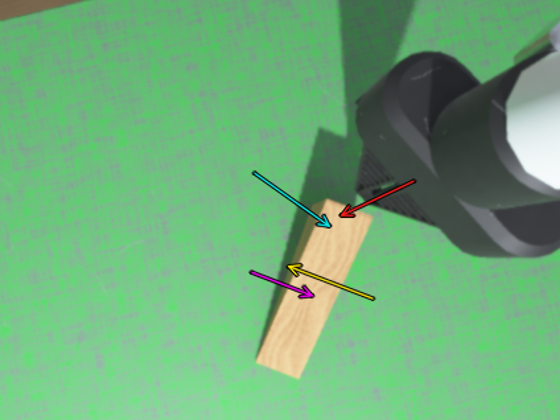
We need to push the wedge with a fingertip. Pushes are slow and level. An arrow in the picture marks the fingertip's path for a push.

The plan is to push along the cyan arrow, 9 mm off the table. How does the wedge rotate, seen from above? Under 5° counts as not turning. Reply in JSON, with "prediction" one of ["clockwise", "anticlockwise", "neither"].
{"prediction": "clockwise"}
